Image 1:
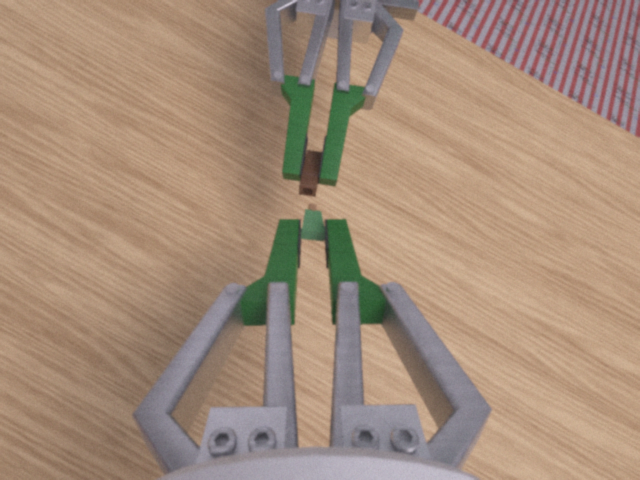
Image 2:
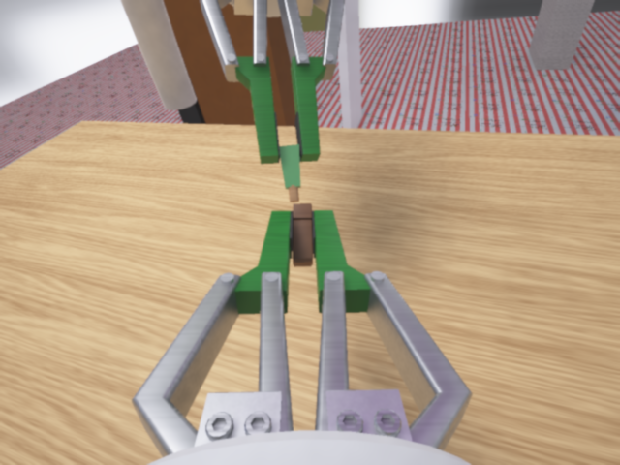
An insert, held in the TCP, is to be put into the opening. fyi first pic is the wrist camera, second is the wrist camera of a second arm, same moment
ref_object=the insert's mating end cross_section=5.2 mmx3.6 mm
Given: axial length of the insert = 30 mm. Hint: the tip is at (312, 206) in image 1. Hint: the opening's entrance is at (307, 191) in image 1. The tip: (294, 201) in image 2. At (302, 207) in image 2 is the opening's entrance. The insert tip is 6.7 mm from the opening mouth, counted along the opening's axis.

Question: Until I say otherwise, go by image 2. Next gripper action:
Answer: Swing the insert's tail end 6° right and 20° farther from the camera, pivoting on its tip. Turn it 2° counterclockwise, as seen from its tail end. Shift the insert 4 mm right and 4 mm closer to the camera. Then push it straight in.
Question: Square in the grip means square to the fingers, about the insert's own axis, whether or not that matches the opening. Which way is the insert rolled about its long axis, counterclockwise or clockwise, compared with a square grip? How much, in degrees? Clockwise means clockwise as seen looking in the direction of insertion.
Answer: Unclear from this view: somewhere between 13° clockwise and 20° counterclockwise. I'd look again from closer, or from another side.
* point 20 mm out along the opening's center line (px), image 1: (302, 218)
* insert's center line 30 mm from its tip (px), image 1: (312, 235)
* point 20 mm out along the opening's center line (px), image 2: (302, 176)
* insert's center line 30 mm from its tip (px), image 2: (288, 147)
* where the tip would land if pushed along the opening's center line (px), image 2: (294, 212)
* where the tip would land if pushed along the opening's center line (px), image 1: (314, 197)
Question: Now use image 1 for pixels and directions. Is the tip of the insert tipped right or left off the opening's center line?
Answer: left
